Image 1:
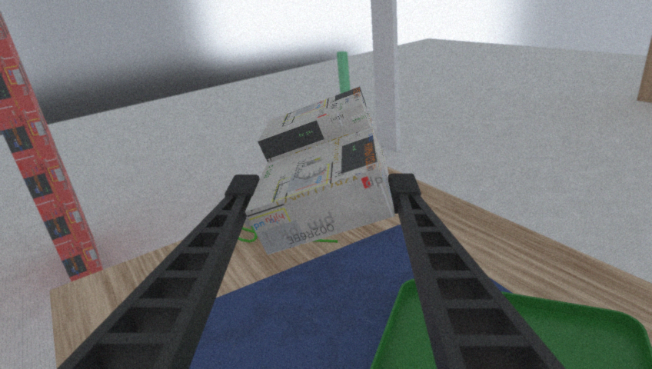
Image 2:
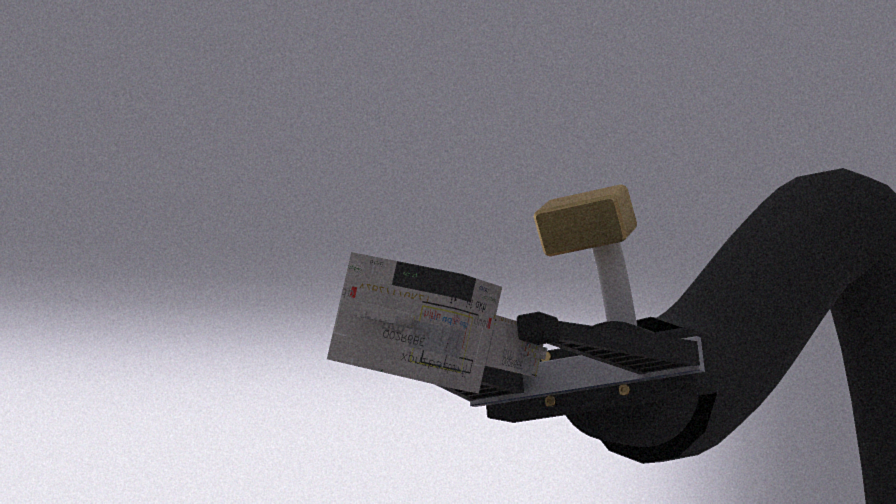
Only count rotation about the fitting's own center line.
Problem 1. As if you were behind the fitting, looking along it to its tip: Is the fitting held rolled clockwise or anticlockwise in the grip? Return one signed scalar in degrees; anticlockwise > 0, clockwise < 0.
+20.0
